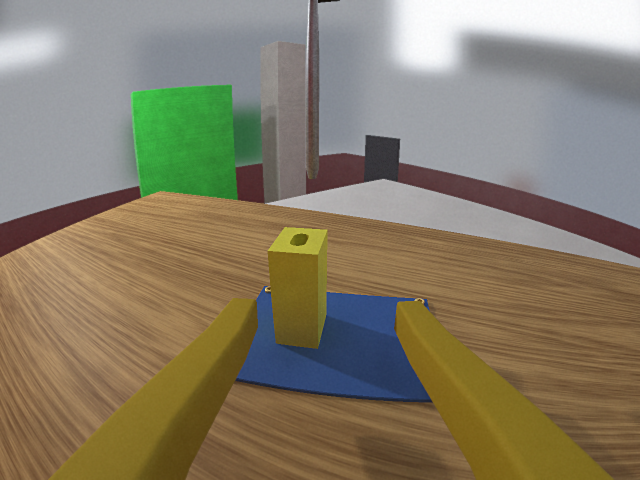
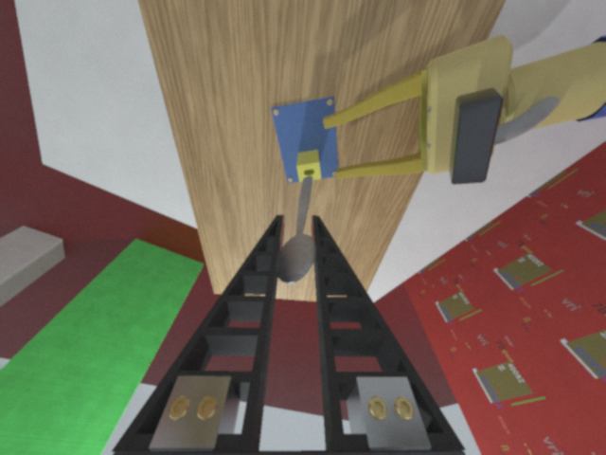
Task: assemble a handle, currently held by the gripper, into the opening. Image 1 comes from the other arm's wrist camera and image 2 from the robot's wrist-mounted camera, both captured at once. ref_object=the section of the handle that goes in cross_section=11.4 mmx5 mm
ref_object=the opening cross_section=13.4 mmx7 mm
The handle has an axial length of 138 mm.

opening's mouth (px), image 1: [299, 239]
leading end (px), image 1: [312, 177]
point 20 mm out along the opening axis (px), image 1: [298, 194]
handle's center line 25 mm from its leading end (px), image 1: [312, 115]
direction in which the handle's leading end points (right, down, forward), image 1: [-0.01, 0.94, 0.33]
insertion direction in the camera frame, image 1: [0.00, 0.92, 0.40]
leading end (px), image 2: [308, 177]
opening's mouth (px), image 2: [309, 172]
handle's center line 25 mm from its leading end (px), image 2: [306, 188]
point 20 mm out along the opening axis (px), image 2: [309, 179]
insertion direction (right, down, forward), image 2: [0.02, -0.60, 0.80]
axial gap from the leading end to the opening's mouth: 27.4 mm
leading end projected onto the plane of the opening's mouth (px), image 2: [308, 168]
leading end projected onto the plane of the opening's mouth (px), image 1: [312, 239]
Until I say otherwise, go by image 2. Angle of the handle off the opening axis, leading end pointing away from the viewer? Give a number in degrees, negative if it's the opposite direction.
-1
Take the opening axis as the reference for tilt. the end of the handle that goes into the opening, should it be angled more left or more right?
left
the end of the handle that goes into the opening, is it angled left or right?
right
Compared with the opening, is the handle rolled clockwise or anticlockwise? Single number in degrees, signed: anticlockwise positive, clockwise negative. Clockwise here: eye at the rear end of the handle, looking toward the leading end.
14
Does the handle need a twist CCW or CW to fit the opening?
It needs a 14° twist CW.
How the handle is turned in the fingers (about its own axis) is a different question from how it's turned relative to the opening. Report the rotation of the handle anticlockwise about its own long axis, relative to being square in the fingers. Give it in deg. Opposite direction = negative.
25
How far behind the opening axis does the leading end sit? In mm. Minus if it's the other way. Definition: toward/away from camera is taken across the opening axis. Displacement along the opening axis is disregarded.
-5.5
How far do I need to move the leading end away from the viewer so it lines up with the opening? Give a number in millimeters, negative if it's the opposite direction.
5.5
